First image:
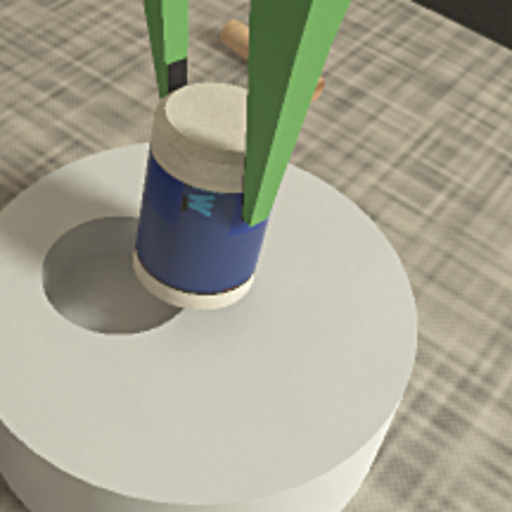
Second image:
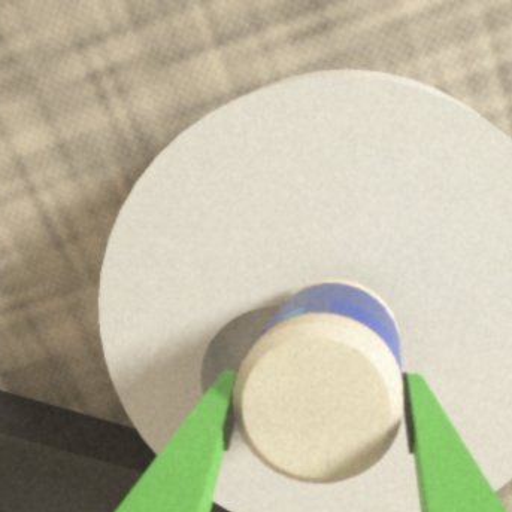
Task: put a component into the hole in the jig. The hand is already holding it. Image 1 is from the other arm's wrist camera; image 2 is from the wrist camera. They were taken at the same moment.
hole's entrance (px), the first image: [119, 272]
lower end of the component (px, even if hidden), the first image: [192, 271]
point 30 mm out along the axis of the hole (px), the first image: [119, 181]
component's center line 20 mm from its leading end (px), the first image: [205, 206]
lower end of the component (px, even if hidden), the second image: [334, 341]
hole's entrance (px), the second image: [281, 382]
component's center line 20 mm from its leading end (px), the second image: [327, 367]
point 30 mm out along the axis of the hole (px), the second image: [266, 446]
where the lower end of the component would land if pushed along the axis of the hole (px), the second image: [335, 331]
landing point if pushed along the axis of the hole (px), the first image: [191, 287]
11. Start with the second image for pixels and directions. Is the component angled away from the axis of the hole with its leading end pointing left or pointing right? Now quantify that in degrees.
right, 3.0 deg
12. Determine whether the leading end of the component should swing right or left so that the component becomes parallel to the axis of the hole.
left
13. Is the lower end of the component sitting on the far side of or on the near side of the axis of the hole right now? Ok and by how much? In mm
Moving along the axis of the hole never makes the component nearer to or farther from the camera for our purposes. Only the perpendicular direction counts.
near side, 15 mm
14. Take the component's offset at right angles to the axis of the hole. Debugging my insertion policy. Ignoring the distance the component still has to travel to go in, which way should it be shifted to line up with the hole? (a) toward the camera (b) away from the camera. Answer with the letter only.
b
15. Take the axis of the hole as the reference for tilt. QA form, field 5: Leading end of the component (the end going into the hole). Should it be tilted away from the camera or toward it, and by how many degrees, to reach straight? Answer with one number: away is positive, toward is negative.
-6.5°
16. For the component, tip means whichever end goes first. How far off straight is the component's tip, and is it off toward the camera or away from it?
6.5°, away from the camera
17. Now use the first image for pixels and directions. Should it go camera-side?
No.
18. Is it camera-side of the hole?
Yes.
